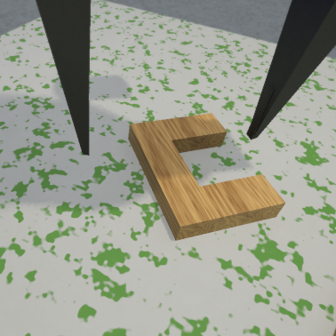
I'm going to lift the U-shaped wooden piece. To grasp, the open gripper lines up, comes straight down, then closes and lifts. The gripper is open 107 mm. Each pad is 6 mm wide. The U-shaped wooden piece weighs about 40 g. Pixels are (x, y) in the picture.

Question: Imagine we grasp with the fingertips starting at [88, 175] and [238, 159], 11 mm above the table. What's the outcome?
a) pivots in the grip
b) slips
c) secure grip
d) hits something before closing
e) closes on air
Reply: c
